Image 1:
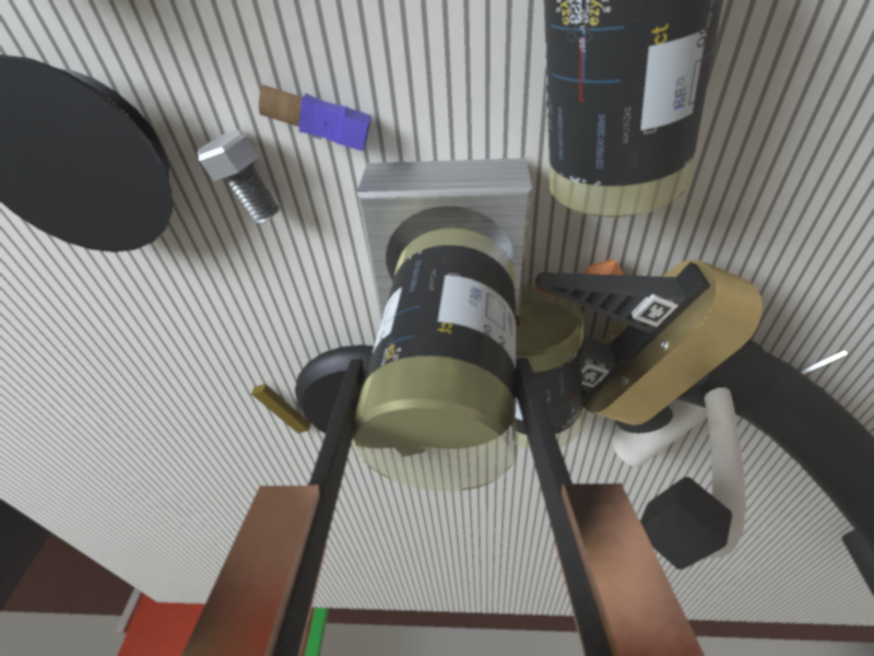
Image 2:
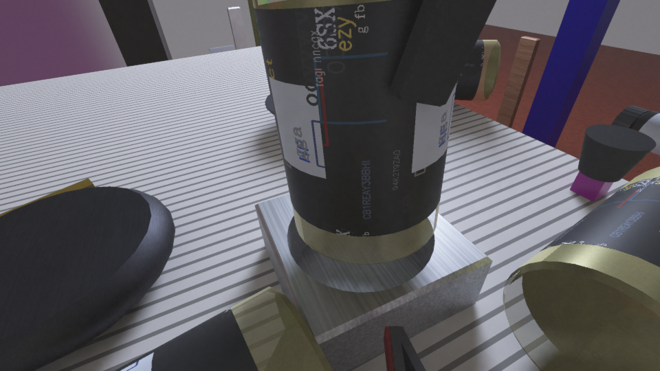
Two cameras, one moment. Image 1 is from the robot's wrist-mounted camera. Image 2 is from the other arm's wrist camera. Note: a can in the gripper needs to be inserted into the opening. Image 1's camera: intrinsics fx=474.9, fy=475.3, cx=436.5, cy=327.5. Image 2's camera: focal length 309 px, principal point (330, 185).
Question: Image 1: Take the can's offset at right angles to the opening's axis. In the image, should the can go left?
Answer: Yes
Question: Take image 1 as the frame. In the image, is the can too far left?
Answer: No
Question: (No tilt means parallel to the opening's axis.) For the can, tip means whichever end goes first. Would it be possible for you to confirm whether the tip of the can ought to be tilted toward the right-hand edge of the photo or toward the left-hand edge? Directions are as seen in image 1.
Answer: It ought to be tilted toward the left-hand edge.
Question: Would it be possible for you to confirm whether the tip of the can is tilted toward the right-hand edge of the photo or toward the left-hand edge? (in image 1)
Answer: It is tilted toward the right-hand edge.
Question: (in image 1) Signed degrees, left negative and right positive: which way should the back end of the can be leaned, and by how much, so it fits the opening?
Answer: +4°
